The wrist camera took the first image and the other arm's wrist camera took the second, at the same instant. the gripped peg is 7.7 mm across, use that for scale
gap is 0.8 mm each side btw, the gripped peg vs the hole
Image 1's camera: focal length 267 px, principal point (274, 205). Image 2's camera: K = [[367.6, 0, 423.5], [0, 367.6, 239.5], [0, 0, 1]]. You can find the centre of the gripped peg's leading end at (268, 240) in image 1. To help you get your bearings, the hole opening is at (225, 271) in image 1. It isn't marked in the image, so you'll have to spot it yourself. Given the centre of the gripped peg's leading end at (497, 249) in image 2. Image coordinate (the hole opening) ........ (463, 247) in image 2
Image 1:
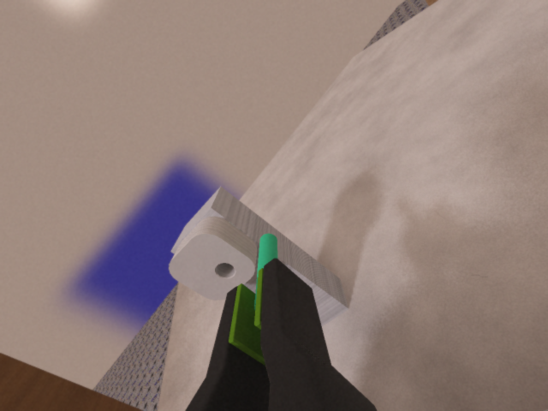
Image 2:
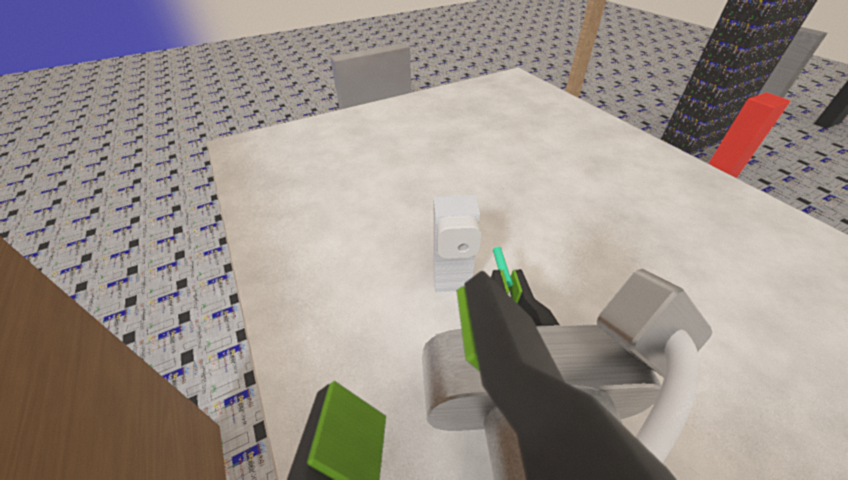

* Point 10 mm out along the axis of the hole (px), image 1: (221, 286)
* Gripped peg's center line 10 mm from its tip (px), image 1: (268, 255)
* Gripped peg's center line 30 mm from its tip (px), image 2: (505, 277)
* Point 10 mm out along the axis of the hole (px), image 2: (464, 256)
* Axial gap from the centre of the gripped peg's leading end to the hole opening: 1.9 mm
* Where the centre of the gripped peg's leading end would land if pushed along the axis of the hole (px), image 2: (496, 248)
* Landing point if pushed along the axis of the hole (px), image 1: (268, 238)
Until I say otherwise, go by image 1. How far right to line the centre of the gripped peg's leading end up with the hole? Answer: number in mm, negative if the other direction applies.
-17.3
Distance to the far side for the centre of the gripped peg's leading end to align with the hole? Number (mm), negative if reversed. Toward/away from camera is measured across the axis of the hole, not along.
22.7
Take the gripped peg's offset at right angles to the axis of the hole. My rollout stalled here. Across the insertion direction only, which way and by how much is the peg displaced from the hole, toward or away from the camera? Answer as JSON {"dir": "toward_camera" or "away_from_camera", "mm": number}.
{"dir": "toward_camera", "mm": 22.7}
